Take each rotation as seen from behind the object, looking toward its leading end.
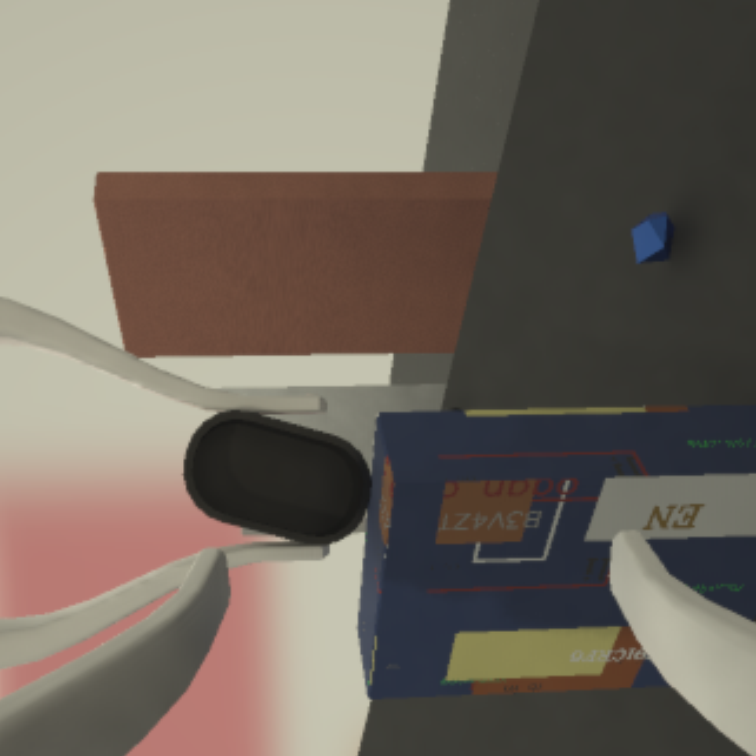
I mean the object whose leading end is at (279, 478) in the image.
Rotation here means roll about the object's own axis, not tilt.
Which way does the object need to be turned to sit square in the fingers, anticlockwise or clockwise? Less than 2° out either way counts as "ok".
Clockwise
